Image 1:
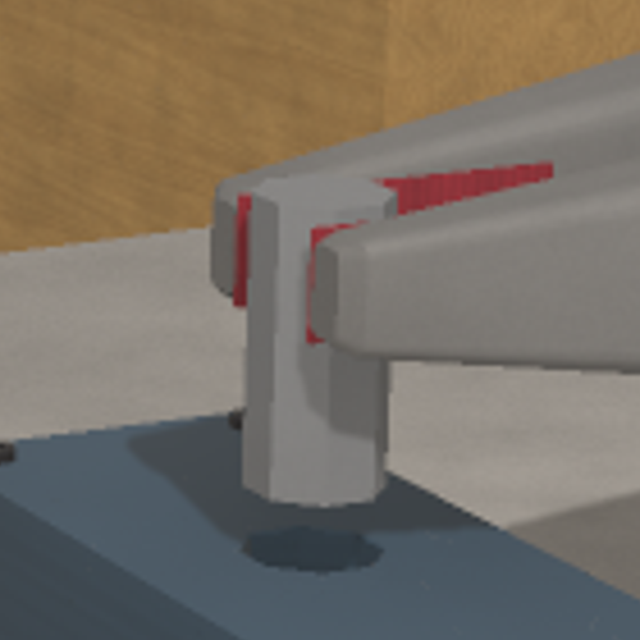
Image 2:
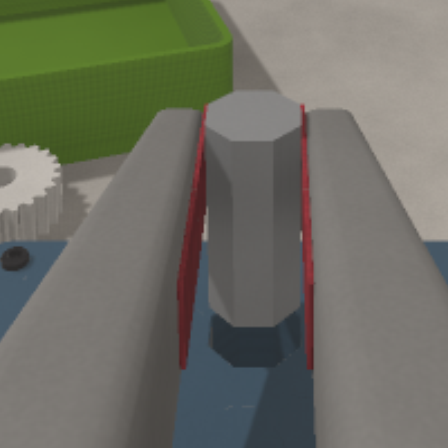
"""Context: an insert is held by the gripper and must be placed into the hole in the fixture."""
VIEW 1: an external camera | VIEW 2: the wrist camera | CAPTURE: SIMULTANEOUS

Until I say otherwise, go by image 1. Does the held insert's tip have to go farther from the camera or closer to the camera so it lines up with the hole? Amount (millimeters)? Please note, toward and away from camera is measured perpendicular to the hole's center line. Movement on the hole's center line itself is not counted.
0 mm
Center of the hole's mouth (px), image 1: [311, 549]
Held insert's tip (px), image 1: [313, 484]
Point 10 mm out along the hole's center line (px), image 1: [314, 458]
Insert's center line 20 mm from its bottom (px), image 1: [320, 301]
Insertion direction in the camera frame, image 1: [-0.02, 0.98, 0.18]
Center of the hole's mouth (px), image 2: [255, 330]
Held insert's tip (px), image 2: [255, 293]
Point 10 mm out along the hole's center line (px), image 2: [255, 277]
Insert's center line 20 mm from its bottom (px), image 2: [254, 183]
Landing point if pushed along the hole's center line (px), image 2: [255, 330]
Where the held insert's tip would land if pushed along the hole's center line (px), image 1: [311, 549]
